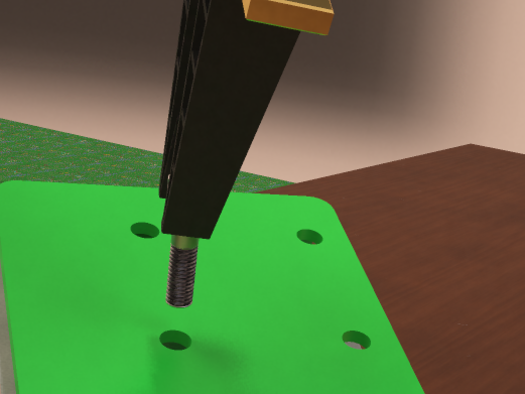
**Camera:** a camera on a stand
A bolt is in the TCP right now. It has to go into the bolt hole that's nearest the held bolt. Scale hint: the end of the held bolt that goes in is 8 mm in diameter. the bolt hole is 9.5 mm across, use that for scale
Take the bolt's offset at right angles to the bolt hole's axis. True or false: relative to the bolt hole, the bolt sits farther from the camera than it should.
True
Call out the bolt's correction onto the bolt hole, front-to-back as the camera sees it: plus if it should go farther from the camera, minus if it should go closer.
-4.5 mm
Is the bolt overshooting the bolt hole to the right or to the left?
left
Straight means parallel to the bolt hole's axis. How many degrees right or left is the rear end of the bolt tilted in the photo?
5° left.
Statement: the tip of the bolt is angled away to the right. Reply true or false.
true
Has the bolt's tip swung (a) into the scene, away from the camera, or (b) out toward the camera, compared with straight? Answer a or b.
b
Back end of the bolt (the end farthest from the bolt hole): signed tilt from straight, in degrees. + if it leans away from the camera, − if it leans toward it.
6°
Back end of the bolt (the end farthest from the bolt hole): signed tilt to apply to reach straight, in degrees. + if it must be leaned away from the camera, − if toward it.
-6°
